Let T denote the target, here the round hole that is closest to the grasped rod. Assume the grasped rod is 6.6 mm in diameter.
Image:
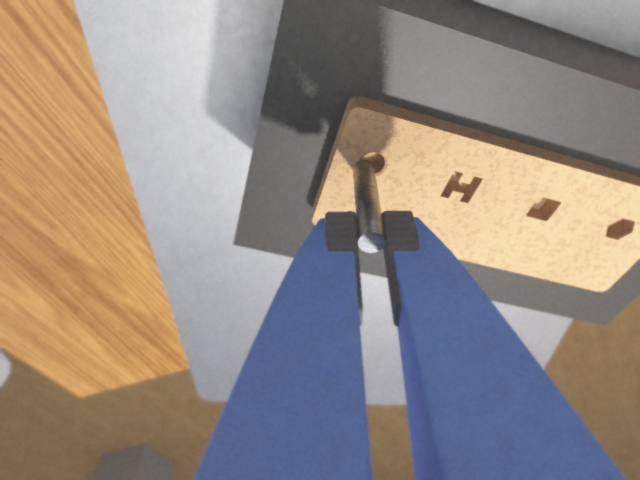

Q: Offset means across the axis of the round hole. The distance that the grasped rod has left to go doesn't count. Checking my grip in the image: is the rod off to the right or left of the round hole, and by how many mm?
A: Left, 2.9 mm
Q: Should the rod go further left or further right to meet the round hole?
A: right
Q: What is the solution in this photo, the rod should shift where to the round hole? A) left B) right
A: B
